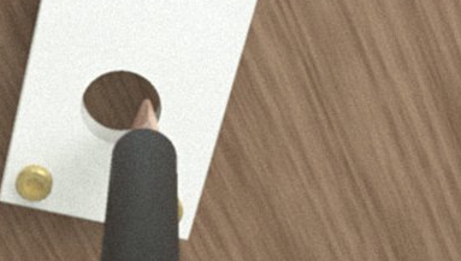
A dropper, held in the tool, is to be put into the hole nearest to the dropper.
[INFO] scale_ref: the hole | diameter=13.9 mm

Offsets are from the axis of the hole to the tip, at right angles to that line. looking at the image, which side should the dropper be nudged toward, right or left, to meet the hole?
left
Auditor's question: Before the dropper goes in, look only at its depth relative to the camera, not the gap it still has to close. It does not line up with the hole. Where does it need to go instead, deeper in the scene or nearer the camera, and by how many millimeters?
Deeper in the scene, 1.0 mm
